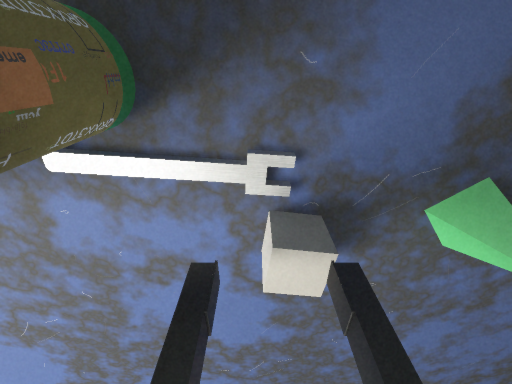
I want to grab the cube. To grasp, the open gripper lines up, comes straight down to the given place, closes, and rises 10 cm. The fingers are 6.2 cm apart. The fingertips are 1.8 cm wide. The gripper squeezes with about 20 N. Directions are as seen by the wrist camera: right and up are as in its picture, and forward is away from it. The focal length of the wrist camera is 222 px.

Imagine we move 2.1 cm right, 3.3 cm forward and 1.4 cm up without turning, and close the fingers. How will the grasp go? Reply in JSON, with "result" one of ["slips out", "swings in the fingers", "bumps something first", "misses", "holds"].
{"result": "holds"}

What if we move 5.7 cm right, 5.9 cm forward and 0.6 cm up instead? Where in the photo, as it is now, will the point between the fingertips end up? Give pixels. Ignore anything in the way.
[336, 238]

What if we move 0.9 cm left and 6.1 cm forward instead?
[256, 245]
